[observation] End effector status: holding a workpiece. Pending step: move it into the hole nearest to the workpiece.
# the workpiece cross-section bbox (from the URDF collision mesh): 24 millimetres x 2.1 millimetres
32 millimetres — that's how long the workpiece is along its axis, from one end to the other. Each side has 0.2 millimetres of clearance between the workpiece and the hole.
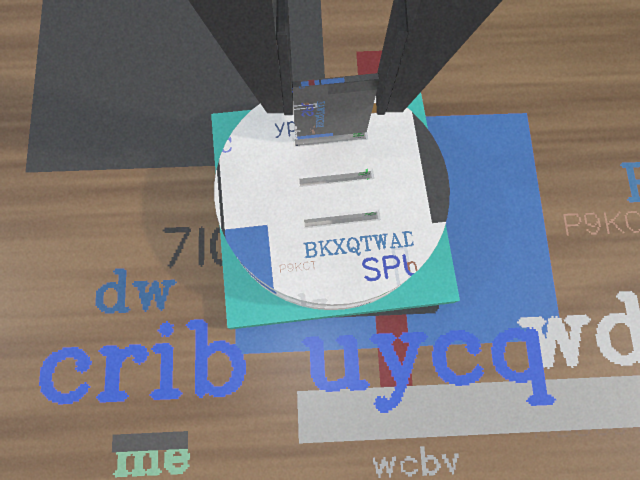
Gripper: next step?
It's lined up and straight, so push it straight in.

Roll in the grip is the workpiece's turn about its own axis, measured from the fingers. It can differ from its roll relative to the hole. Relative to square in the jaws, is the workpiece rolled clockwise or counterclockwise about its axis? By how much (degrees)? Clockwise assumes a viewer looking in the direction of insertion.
6° counterclockwise
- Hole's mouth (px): [330, 138]
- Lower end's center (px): [330, 133]
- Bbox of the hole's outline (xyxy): [294, 131, 366, 145]
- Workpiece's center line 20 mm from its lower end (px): [333, 102]
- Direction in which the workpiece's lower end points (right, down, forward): [-0.01, 0.23, 0.97]
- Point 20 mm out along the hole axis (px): [333, 108]
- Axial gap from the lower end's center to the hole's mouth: 3.6 mm
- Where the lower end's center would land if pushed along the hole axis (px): [330, 138]
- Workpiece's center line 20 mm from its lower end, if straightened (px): [333, 102]
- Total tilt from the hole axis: 0°
